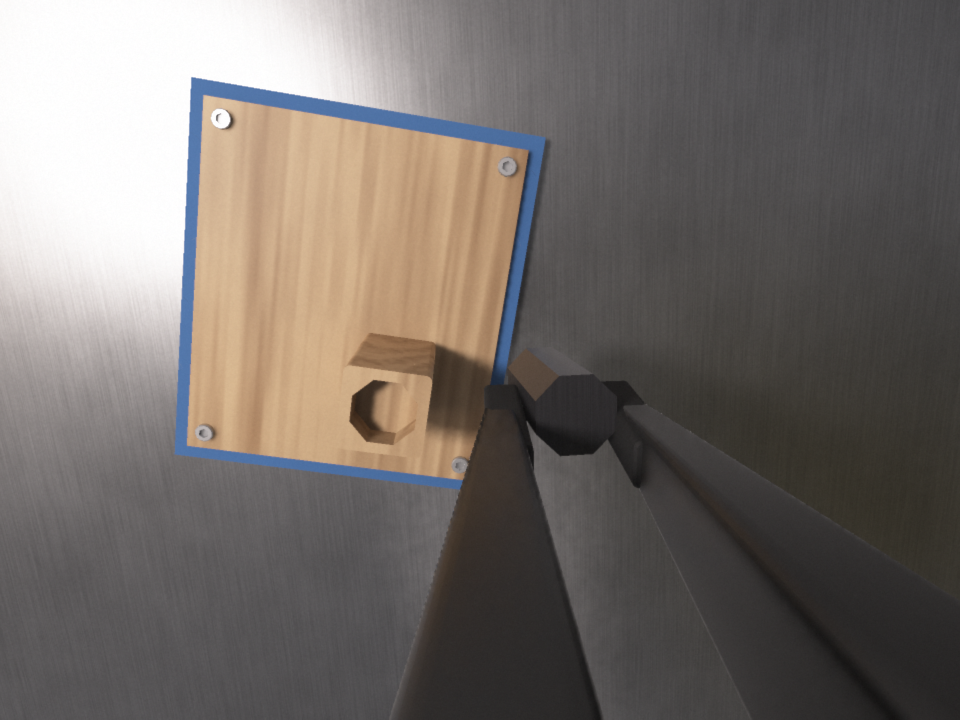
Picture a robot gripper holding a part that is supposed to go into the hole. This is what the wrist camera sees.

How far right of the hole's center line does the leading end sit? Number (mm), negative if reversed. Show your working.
Leading end at [539, 379], hole at [383, 412]
Gap along the axis ≈ 1.9 mm
Pushed straight in, it lands at [538, 377]
Its miss has a component of 156.4 px right
Scale that way ≈ 4.08 px/mm
Offset = 156.4 / 4.08 = 38.3 mm
Answer: 38.3
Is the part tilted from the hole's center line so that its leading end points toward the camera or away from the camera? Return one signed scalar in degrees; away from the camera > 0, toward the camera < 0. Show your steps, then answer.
Leading end at [539, 379]
30 mm back along its center line: [569, 408]
If it were straight, that would be at [560, 419]
The difference has a component of 10.5 px toward the camera
At about 4.86 px/mm, that's 10.5 / 4.86 = 2.2 mm
Its back end leans asin(2.2 / 30) = 4° that way, so its leading end points away from the camera
Answer: 4
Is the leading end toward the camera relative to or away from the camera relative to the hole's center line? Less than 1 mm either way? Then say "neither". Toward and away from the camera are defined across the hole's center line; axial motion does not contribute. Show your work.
Leading end at [539, 379], hole at [383, 412]
Gap along the axis ≈ 1.9 mm
Pushed straight in, it lands at [538, 377]
Its miss has a component of 27.4 px toward the camera
Scale that way ≈ 3.91 px/mm
Offset = 27.4 / 3.91 = 7.0 mm
Answer: Toward
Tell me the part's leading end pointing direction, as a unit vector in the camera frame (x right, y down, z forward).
[-0.10, -0.17, 0.98]
